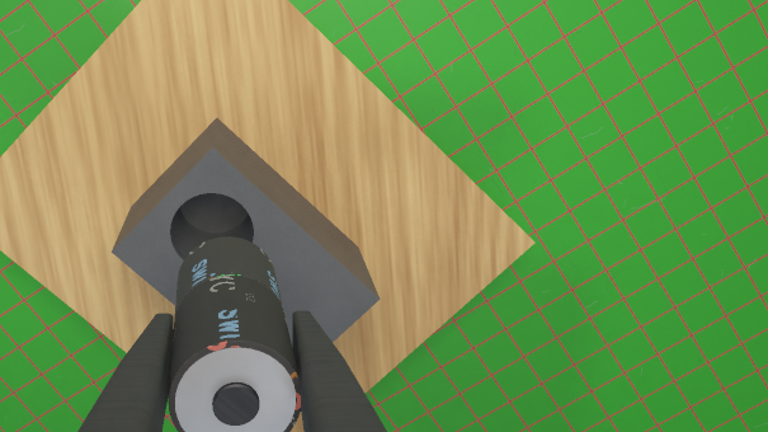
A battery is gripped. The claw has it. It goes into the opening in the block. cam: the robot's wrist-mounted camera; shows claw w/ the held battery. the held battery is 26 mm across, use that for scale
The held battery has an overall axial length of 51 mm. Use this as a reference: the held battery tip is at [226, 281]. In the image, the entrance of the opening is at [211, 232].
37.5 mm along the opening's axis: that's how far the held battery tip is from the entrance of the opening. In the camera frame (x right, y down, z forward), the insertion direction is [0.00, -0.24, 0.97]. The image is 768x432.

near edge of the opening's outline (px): [214, 193]
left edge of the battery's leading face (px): [177, 279]
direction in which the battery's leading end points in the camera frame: [-0.05, -0.24, 0.97]
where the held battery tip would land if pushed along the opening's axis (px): [228, 227]
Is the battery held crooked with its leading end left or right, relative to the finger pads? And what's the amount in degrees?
3° left
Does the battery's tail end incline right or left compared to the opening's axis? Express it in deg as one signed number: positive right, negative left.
+3
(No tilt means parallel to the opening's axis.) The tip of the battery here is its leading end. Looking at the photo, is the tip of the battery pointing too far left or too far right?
It's pointing too far left.
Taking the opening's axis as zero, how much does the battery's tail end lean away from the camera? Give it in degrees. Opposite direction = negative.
0
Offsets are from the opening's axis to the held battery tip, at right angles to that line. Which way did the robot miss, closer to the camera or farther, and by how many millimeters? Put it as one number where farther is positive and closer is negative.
-2.3 mm
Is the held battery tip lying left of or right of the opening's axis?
right
